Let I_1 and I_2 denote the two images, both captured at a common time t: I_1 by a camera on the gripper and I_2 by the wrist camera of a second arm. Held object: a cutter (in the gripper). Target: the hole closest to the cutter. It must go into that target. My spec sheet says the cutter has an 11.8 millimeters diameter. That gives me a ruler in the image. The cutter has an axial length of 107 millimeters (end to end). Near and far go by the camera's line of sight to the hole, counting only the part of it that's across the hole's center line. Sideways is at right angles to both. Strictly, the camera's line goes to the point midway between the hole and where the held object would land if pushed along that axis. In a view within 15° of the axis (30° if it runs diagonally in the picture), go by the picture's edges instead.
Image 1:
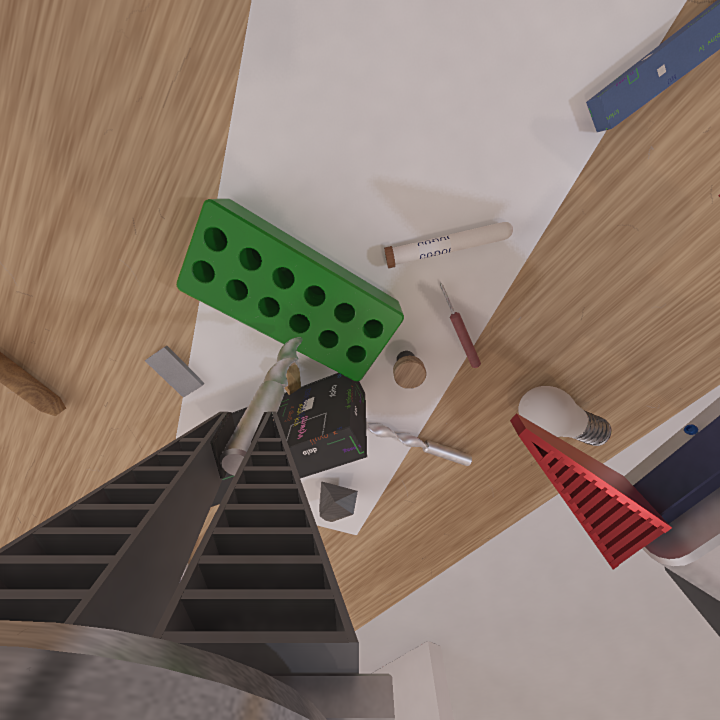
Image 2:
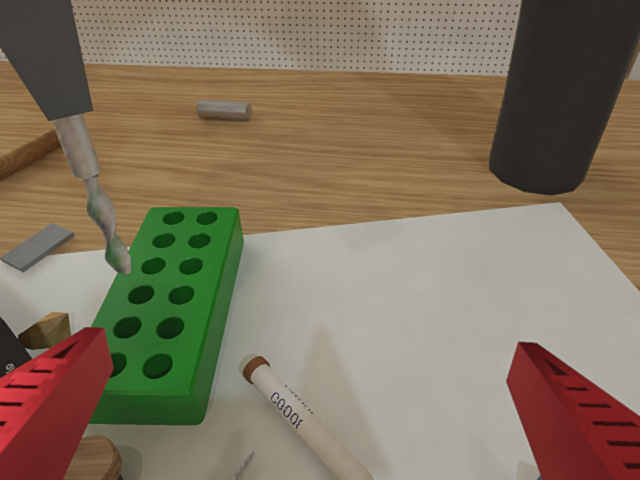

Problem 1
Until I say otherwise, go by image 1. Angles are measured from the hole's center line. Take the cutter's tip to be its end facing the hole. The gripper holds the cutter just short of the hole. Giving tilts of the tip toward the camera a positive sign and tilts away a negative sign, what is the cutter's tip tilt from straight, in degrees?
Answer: -2°

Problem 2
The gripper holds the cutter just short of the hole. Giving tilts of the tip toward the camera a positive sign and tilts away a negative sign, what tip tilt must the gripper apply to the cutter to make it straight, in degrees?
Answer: +2°

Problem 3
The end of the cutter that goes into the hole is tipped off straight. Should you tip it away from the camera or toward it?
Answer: toward

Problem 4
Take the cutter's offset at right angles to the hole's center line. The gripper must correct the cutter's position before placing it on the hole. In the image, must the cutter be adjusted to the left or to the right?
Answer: To the left

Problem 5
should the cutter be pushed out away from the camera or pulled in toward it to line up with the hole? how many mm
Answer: pulled in toward the camera, 3.6 mm
